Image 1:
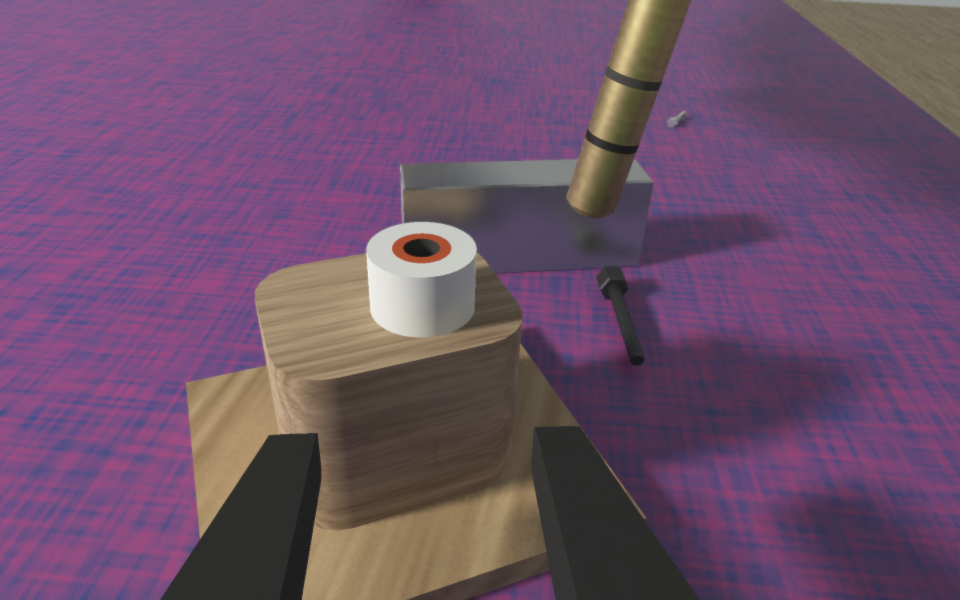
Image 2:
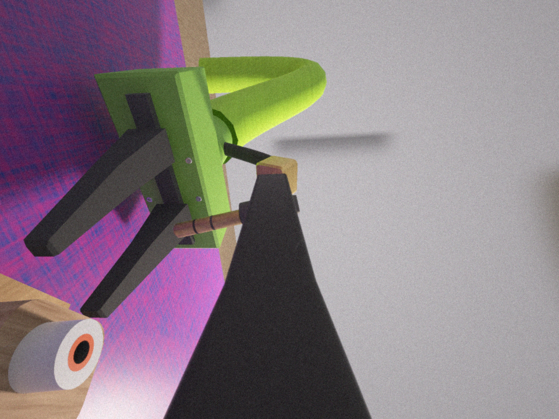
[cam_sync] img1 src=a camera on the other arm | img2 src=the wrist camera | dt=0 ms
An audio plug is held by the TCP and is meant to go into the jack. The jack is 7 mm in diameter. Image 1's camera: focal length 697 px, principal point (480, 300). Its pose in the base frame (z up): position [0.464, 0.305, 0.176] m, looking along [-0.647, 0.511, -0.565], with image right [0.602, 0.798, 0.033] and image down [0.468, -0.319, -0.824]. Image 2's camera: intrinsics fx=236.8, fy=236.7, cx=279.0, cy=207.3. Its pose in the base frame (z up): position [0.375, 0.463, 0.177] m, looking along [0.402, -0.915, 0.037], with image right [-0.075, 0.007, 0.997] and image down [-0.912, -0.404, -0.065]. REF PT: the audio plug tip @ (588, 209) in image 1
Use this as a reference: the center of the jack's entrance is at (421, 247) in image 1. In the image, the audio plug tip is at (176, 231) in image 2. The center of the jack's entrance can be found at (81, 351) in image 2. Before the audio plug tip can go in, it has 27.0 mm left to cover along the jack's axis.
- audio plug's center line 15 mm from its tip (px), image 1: (627, 93)
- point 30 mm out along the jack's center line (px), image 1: (419, 90)
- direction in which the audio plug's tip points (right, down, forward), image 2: [-0.97, 0.22, 0.07]
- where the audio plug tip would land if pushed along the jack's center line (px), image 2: (112, 235)
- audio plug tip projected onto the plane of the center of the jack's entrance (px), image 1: (566, 373)

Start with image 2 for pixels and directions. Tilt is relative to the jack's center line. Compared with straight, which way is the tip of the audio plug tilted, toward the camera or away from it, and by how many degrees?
Away from the camera, 8°

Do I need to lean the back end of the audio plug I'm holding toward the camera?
No.

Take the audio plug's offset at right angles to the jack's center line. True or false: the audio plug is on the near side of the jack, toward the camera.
False

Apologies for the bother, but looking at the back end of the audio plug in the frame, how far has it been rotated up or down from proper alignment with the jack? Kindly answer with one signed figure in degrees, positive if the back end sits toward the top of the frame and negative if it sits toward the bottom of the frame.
+7°

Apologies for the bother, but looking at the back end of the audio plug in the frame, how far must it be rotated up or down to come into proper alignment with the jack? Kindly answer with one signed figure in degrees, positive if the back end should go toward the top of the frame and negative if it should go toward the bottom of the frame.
-7°

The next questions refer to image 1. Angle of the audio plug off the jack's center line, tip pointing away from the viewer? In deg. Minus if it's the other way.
-1
